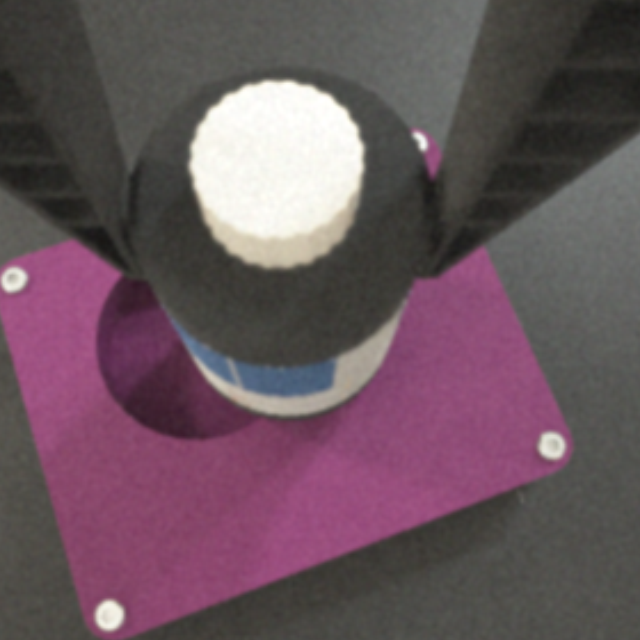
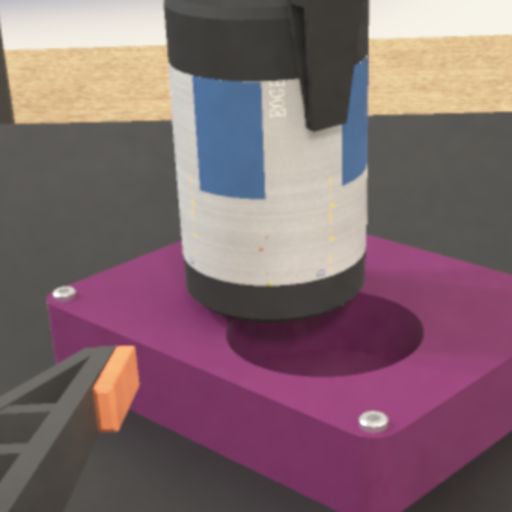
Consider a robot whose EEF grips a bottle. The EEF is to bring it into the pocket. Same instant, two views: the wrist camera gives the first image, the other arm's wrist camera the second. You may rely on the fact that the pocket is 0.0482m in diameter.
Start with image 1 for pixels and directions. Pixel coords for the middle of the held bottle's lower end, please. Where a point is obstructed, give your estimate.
(289, 322)
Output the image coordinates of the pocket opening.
(198, 336)
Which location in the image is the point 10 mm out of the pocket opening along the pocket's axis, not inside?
(194, 326)
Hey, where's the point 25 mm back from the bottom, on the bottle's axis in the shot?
(287, 290)
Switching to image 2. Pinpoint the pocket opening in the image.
(324, 330)
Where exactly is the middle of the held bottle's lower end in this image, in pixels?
(275, 285)
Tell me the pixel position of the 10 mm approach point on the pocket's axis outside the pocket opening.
(324, 292)
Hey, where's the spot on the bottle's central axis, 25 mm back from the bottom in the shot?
(272, 192)
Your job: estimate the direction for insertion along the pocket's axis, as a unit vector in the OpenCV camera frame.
[0.04, 0.86, 0.50]
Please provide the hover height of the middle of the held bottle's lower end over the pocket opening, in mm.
4
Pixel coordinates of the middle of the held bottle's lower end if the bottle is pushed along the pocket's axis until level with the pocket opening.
(275, 301)
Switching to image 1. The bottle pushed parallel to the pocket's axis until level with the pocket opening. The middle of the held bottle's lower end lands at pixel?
(289, 327)
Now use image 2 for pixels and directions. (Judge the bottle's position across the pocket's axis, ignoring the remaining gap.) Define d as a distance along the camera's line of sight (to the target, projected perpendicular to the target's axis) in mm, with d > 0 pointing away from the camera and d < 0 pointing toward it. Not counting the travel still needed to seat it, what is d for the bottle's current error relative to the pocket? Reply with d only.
18
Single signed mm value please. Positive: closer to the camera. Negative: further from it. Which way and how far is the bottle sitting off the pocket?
-18
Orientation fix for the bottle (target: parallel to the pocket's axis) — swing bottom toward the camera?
Yes
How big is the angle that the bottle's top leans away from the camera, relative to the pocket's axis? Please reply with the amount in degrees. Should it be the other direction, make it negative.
-2
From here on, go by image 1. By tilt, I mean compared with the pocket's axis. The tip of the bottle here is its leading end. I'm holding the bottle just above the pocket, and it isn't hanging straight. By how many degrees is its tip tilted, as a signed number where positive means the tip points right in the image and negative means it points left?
2°
